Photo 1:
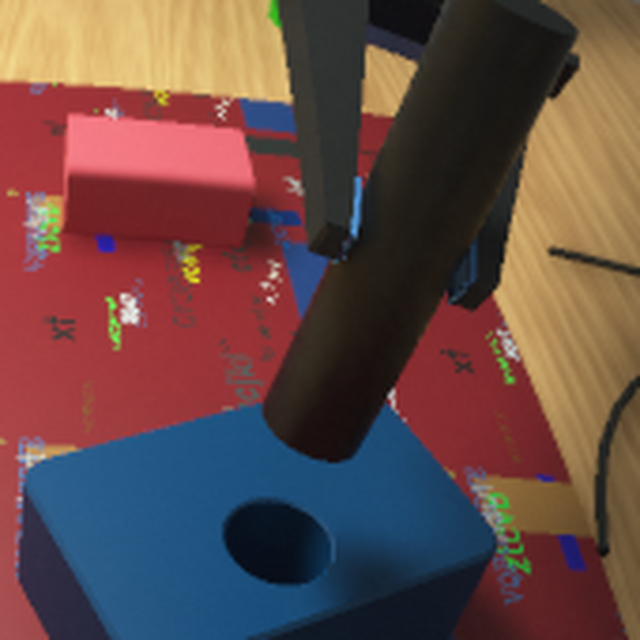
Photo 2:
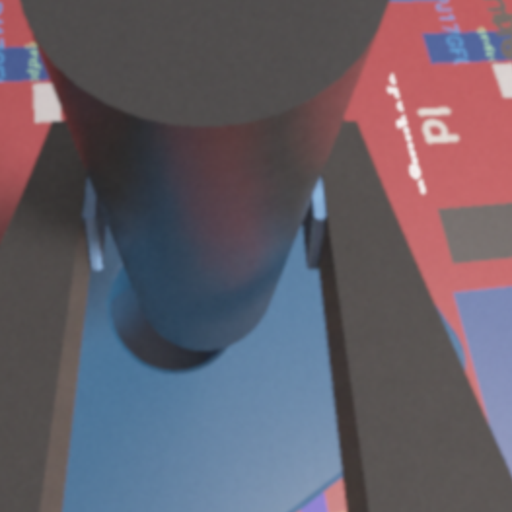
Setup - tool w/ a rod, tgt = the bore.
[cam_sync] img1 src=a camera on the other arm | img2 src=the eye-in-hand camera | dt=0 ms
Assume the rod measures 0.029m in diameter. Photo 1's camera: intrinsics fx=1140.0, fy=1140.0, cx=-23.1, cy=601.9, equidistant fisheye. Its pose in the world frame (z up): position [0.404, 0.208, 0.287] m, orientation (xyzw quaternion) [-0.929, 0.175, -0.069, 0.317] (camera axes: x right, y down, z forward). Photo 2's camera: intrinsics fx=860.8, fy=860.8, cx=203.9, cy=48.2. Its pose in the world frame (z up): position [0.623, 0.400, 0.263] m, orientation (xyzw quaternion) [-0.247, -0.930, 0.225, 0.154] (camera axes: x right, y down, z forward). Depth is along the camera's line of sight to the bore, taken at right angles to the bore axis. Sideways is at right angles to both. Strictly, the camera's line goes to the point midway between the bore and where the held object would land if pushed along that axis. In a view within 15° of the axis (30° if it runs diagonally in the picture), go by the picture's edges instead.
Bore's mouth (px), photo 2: (174, 302)
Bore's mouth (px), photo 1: (279, 540)
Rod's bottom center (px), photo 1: (311, 424)
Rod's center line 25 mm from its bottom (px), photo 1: (348, 353)
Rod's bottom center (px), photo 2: (204, 277)
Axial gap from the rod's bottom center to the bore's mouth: 41.6 mm
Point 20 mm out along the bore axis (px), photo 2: (187, 281)
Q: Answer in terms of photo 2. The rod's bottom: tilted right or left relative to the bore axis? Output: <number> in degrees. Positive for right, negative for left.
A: 10
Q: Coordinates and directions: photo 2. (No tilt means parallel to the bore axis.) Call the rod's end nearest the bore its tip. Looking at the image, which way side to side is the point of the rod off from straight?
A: Right
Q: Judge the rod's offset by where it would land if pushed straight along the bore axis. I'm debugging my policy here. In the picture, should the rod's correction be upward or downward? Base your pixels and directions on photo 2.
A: Upward
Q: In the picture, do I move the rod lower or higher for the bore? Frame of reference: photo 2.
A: Move it higher in the picture.
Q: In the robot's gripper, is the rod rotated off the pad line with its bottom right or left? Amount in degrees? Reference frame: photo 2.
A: 0°
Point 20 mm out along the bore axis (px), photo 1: (294, 493)
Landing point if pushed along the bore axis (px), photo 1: (279, 527)
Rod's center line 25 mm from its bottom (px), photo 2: (204, 249)
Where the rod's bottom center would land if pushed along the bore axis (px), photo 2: (175, 322)
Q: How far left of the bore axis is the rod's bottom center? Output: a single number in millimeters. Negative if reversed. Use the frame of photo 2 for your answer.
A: -0.2
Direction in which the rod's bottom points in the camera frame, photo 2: [0.00, 0.44, 0.90]
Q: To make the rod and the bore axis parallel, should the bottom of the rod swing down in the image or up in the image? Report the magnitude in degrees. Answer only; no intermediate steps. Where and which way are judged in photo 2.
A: 4° down
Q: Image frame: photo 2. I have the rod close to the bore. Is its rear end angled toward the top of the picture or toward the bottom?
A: Bottom
